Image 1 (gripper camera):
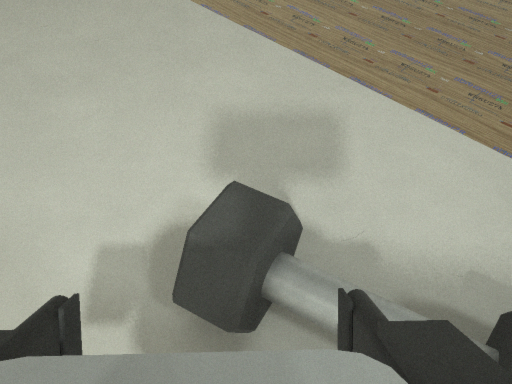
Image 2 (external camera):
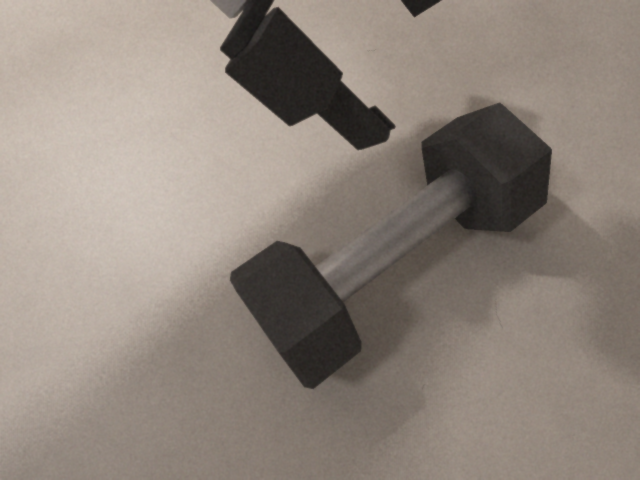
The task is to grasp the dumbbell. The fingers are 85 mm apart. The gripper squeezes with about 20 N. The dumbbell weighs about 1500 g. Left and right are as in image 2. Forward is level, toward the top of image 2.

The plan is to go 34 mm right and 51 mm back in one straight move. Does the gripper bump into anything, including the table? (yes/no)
no
